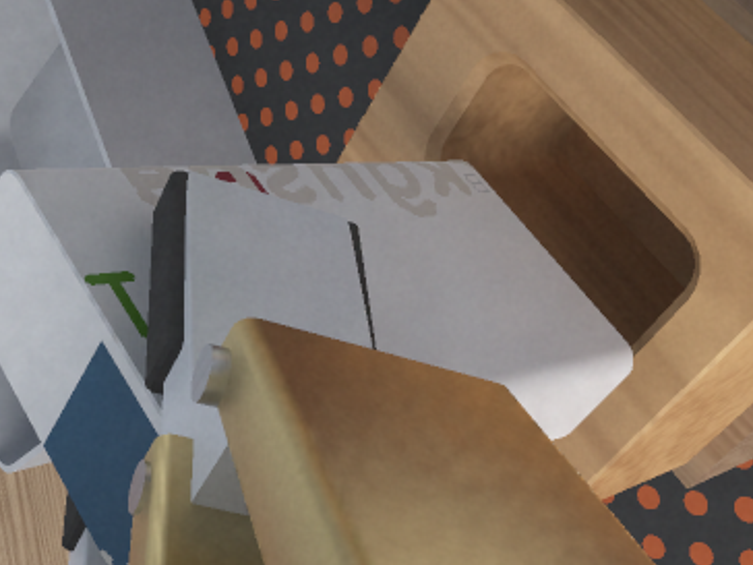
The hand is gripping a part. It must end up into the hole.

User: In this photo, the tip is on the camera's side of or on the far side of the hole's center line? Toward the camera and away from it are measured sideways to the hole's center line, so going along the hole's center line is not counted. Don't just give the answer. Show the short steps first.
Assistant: Tip at (507,295), hole at (548,208)
Gap along the axis ≈ 11.6 mm
Pushed straight in, it lands at (554,284)
Its miss has a component of 8.5 px away from the camera
Scale that way ≈ 5.25 px/mm
Offset = 8.5 / 5.25 = 1.6 mm
Answer: far side

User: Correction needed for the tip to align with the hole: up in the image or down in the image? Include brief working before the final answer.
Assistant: Tip at (507,295), hole at (548,208)
Gap along the axis ≈ 11.6 mm
Pushed straight in, it lands at (554,284)
Its miss has a component of 75.7 px down in the image
Scale that way ≈ 6.32 px/mm
Offset = 75.7 / 6.32 = 12.0 mm
Answer: up

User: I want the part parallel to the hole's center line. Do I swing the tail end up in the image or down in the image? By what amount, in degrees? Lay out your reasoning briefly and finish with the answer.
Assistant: Tip at (507,295)
50 mm back along its center line: (269,331)
If it were straight, that would be at (255,353)
The difference has a component of 18.9 px up in the image
At about 8.0 px/mm, that's 18.9 / 8.0 = 2.4 mm
Its tail end leans asin(2.4 / 50) = 3° that way, so its tip points down in the image
Answer: 3° down

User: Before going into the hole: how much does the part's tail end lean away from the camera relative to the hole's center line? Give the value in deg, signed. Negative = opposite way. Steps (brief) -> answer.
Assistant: Tip at (507,295)
50 mm back along its center line: (269,331)
If it were straight, that would be at (255,353)
The difference has a component of 16.3 px towards the camera
At about 4.96 px/mm, that's 16.3 / 4.96 = 3.3 mm
Its tail end leans asin(3.3 / 50) = 4° that way, so its tip points away from the camera
Answer: -4

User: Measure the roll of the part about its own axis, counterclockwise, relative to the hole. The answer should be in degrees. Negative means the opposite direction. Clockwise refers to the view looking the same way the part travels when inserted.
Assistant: 0
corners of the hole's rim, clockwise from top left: (497,49), (703,264), (600,374), (422,164)
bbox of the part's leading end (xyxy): [394, 151, 644, 446]
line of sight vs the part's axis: 36°
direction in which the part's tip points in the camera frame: [0.75, -0.10, 0.65]
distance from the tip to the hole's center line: 12.1 mm
